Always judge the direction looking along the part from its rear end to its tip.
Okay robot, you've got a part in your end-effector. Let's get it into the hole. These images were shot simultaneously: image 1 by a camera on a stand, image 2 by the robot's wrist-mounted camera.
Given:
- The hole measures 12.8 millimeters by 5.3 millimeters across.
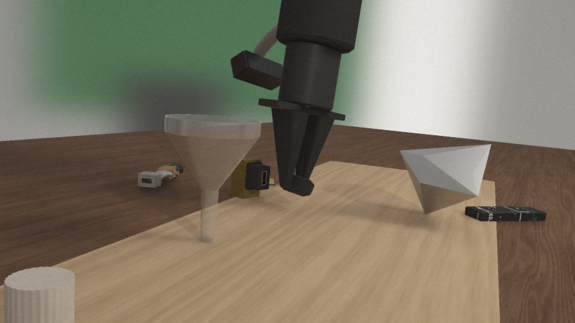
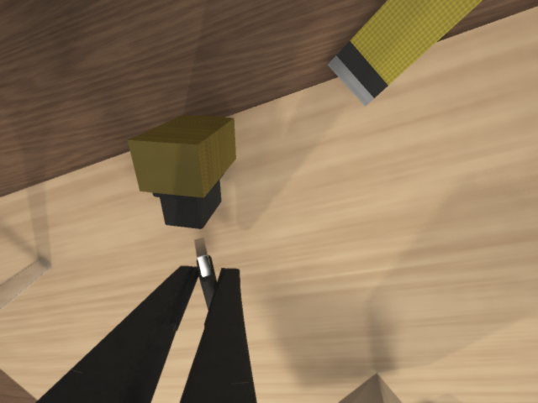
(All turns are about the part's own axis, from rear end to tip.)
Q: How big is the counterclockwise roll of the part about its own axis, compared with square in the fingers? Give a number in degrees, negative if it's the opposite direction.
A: -22
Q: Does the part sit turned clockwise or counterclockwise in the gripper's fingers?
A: clockwise
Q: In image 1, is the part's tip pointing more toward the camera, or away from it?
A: away
